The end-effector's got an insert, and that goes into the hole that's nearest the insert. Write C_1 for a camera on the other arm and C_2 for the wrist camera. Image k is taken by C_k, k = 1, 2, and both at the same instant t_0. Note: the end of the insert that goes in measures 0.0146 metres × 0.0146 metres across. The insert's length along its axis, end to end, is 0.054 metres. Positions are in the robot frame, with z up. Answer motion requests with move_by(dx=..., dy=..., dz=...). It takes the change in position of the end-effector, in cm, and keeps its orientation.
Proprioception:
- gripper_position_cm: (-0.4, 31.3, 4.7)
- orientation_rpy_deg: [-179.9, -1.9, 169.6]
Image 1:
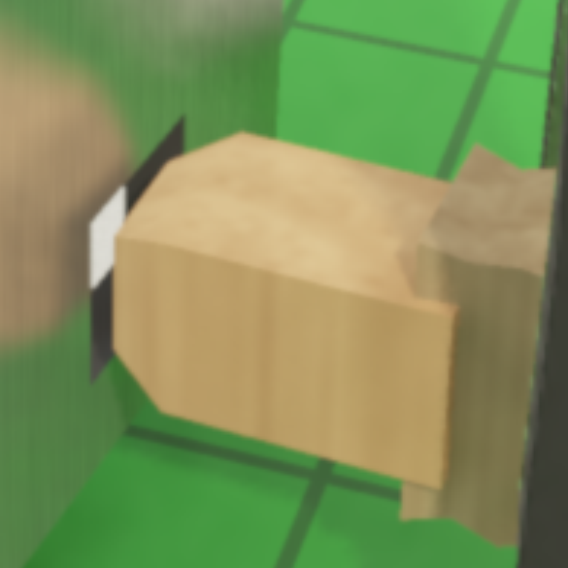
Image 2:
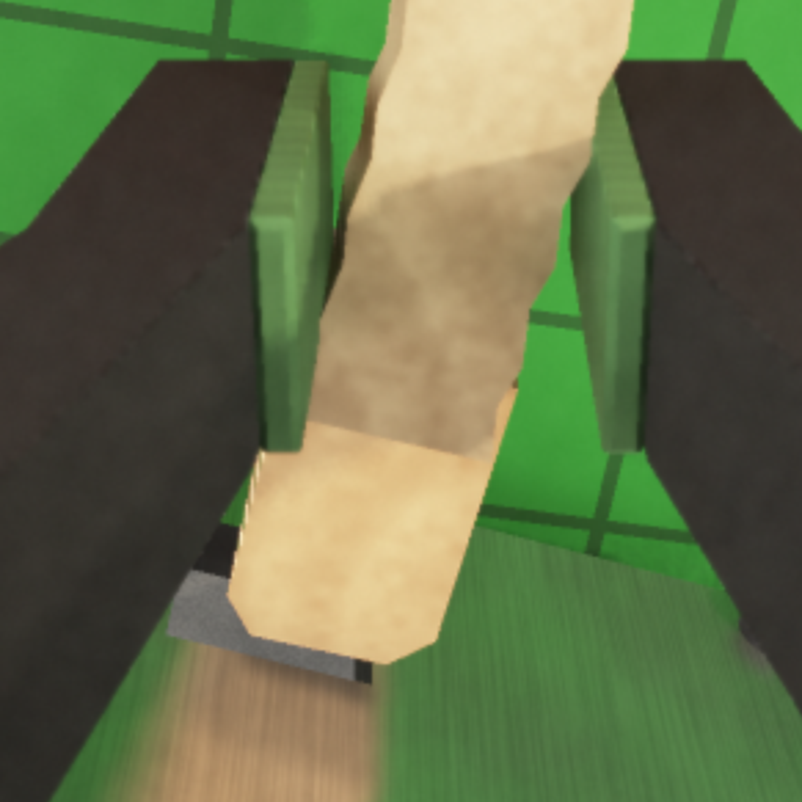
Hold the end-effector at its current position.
move_by(dx=0.0, dy=0.0, dz=0.0)
